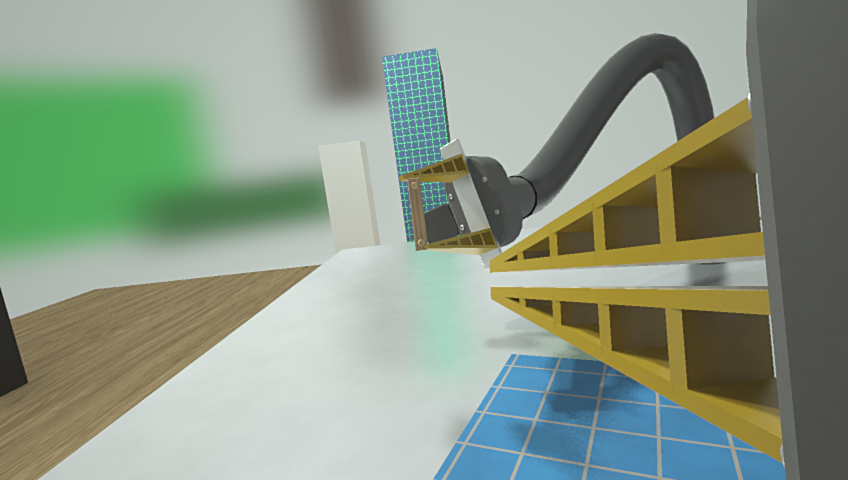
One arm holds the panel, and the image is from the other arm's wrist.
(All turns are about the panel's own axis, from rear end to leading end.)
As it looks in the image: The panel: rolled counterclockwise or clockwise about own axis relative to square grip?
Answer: Clockwise
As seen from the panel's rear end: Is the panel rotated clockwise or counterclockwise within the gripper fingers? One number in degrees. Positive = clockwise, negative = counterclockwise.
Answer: -13.4
